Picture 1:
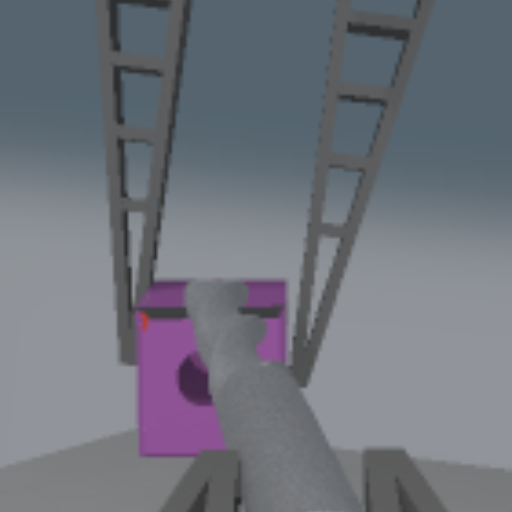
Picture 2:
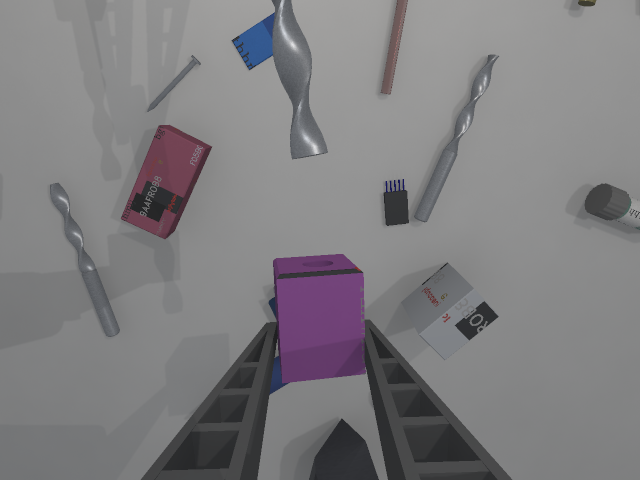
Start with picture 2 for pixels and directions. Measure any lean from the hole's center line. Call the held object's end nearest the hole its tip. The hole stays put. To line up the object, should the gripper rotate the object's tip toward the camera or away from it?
Rotate the tip 2° away from the camera.
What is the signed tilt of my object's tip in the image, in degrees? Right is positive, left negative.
8°
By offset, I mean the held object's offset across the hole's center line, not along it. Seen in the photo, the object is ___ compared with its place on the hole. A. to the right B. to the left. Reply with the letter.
B
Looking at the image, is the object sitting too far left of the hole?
Yes
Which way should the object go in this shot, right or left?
It should go right.
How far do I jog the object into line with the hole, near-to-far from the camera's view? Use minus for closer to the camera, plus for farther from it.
+17.9 mm
